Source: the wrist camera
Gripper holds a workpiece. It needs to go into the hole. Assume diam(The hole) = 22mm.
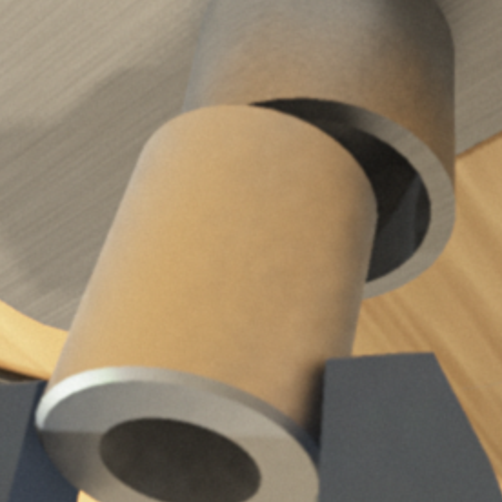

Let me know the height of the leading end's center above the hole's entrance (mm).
2.6
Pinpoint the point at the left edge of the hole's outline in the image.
x=190, y=195
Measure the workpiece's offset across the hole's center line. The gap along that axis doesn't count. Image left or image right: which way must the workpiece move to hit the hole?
Image right
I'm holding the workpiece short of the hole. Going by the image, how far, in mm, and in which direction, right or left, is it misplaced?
4.9 mm, left
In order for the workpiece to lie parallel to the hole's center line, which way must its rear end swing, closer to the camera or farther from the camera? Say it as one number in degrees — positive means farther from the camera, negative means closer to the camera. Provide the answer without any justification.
1
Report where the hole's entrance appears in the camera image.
x=311, y=211
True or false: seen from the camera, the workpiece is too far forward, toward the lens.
True
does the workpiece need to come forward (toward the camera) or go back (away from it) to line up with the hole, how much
back, 2.8 mm
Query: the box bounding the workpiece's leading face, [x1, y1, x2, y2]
[136, 105, 376, 285]
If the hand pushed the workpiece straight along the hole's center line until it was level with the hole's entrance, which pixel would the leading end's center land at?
x=259, y=182
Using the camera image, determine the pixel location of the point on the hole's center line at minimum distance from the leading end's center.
x=308, y=232
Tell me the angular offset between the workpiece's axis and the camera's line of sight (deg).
45
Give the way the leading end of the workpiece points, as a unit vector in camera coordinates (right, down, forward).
[0.13, -0.77, 0.62]
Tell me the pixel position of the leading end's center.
x=256, y=203
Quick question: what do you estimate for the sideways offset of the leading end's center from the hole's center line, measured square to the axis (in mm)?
5.6
